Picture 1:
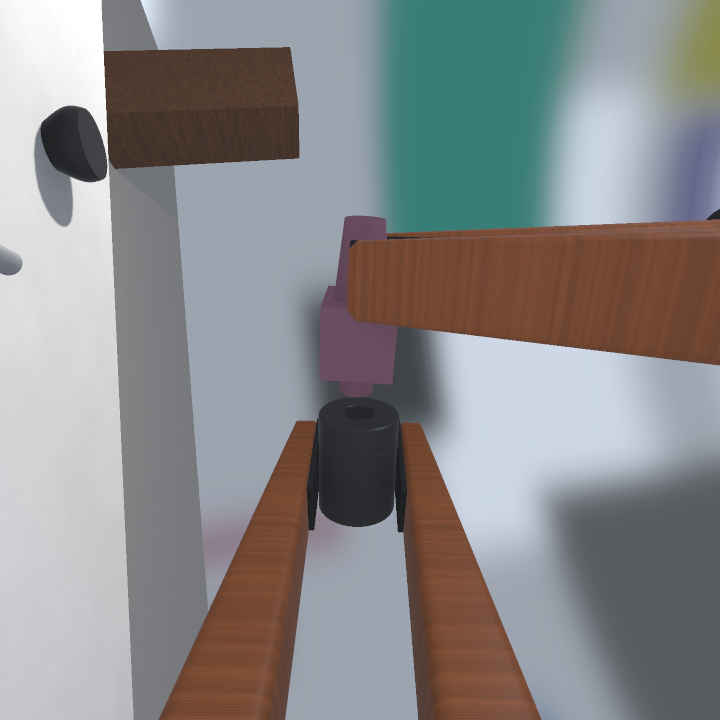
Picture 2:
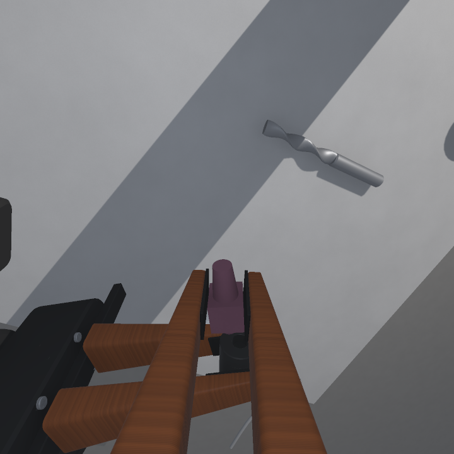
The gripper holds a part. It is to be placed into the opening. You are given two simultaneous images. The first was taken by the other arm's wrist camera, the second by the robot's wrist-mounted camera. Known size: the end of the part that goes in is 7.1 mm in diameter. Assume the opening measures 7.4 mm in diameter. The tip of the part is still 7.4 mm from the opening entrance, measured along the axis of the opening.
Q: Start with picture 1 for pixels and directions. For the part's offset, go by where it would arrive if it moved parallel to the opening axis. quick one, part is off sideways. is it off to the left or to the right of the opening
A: to the left

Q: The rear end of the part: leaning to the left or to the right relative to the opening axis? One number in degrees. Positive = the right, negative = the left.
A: 2

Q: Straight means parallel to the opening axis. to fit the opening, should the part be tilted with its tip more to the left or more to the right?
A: right

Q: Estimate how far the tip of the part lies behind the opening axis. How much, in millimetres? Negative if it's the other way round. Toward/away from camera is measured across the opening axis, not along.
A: -4.9

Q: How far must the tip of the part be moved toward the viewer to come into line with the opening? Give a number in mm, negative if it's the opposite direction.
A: -4.9

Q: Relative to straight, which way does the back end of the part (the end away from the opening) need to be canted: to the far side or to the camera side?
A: Far side

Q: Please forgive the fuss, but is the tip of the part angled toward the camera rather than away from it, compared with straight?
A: No
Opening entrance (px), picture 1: (359, 412)
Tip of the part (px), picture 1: (356, 389)
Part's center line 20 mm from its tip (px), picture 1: (361, 298)
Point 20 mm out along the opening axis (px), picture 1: (361, 325)
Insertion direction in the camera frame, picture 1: [-0.03, 0.95, 0.31]
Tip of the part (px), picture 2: (229, 327)
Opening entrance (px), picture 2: (240, 341)
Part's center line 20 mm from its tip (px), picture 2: (225, 294)
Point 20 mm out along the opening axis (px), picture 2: (242, 308)
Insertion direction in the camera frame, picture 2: [-0.03, 0.87, 0.49]
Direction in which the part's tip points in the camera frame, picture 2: [0.09, 0.86, 0.51]
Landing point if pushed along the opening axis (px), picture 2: (229, 339)
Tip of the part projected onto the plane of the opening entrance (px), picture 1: (355, 421)
